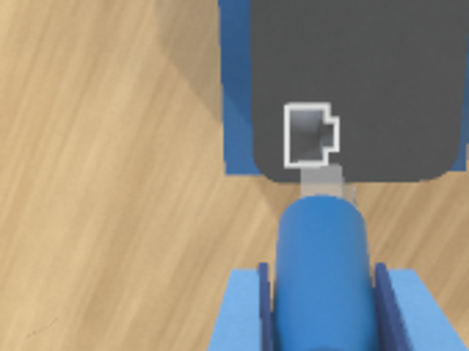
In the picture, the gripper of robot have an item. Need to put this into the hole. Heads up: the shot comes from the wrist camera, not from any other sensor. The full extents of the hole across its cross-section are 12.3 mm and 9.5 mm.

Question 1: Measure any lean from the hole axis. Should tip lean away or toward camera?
toward

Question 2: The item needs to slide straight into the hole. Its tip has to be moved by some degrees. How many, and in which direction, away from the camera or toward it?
2 degrees, toward the camera.

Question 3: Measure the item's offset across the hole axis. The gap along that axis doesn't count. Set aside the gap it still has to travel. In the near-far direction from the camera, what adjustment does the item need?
Move it farther from the camera.

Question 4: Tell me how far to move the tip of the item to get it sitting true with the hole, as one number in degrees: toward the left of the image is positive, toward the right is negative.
4°

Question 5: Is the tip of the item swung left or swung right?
It's swung right.
